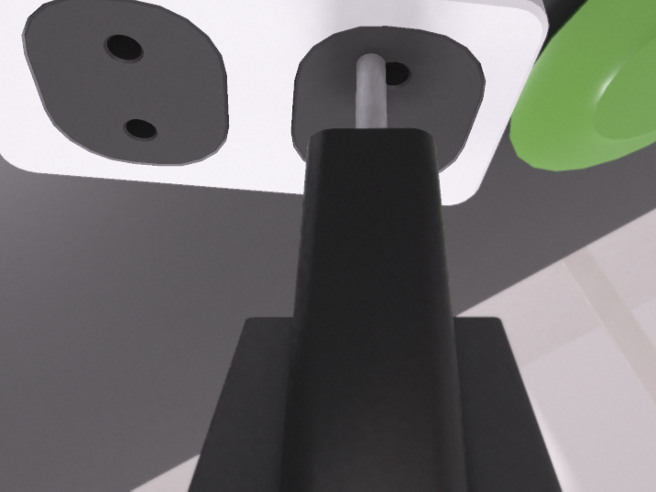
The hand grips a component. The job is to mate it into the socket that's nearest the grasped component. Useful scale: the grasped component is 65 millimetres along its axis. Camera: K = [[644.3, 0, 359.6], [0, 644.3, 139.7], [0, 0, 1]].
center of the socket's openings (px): [384, 116]
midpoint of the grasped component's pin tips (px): [371, 106]
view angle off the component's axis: 45 deg
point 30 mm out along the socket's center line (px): [386, 273]
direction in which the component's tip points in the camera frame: [0.01, -0.74, 0.67]
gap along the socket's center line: 1 mm
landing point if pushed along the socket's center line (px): [371, 100]
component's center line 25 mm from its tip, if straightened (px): [371, 236]

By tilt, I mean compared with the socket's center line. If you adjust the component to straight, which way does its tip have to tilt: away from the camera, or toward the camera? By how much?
Toward the camera, 2 degrees

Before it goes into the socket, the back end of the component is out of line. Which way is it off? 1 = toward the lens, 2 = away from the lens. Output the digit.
1

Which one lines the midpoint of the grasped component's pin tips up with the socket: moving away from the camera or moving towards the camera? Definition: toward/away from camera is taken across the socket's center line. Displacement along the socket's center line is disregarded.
away

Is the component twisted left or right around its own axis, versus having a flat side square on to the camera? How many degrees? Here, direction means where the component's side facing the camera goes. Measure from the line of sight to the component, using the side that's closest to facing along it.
0 deg

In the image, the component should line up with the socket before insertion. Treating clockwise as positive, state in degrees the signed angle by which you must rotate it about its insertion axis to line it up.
+8°

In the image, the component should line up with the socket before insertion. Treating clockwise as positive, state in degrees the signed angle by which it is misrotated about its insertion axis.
-8°
